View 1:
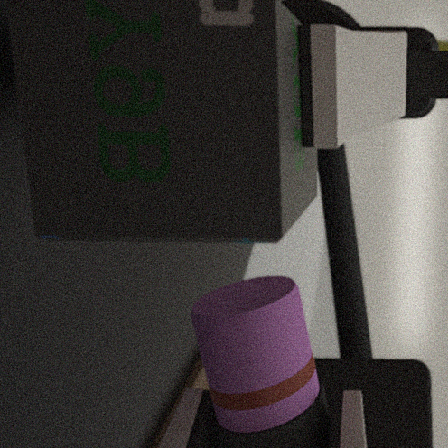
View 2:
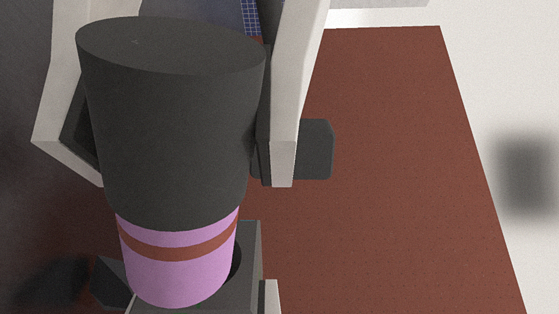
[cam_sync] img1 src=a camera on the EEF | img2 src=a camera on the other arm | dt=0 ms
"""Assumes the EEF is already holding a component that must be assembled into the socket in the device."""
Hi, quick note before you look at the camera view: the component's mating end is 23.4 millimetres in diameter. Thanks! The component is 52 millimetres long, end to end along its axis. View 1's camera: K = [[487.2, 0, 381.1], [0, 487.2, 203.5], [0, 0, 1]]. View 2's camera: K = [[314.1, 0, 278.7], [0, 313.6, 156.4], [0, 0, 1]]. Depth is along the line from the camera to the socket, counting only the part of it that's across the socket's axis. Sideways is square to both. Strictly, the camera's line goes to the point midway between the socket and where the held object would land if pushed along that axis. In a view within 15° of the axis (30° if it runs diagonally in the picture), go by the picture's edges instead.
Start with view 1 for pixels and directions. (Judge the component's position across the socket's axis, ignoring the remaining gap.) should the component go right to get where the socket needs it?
no
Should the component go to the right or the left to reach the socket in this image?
The left
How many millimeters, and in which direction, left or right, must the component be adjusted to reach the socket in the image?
6.6 mm, left
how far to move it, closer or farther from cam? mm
closer, 16.3 mm
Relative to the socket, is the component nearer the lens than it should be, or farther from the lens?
Farther
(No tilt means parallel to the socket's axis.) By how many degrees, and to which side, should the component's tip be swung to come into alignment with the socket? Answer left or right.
9 degrees, right
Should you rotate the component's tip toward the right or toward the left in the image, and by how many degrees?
Toward the right, 9°
